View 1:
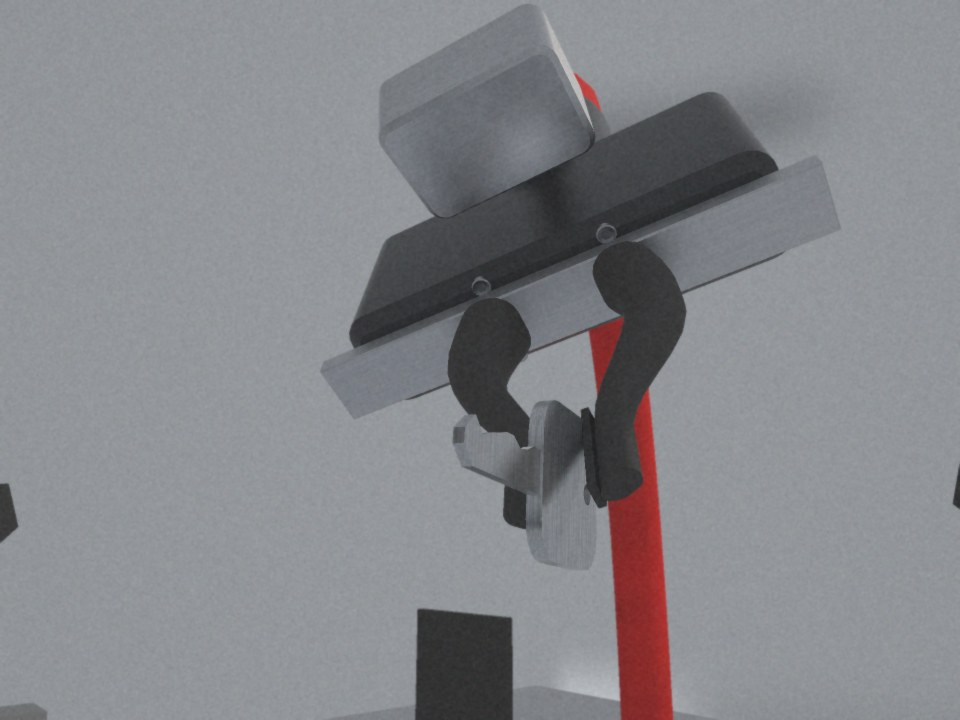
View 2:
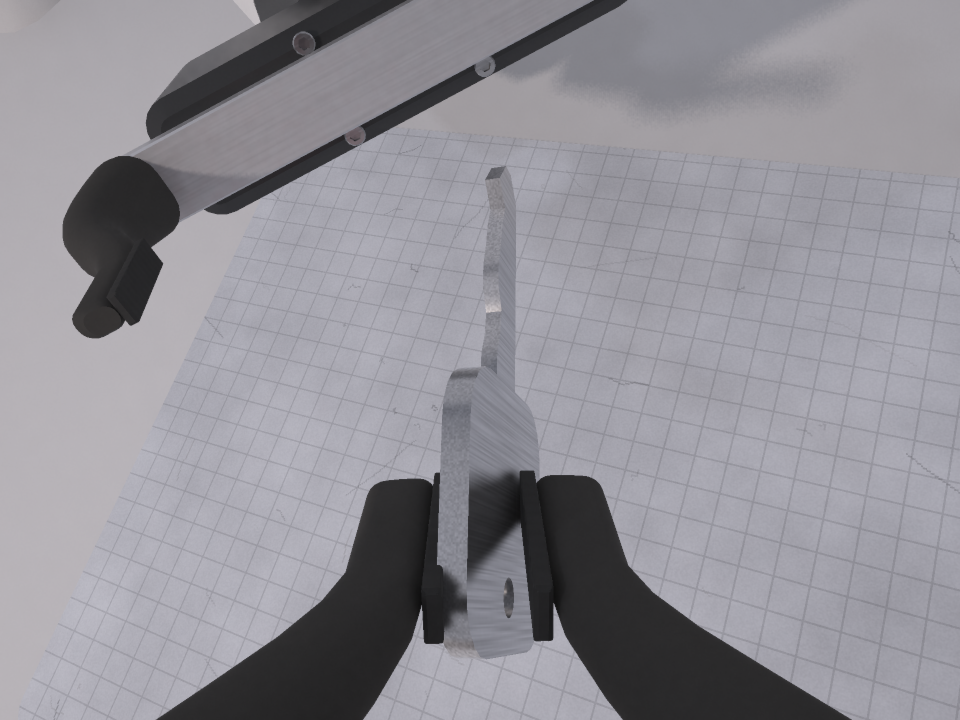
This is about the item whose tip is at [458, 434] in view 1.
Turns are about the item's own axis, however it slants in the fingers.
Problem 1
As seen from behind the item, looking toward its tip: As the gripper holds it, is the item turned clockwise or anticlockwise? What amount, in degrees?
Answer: anticlockwise, 16.8°

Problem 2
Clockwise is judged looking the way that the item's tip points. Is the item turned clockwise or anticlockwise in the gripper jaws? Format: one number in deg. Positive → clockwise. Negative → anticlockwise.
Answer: -16.8

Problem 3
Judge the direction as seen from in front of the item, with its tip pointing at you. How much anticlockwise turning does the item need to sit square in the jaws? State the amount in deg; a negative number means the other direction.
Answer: 16.8
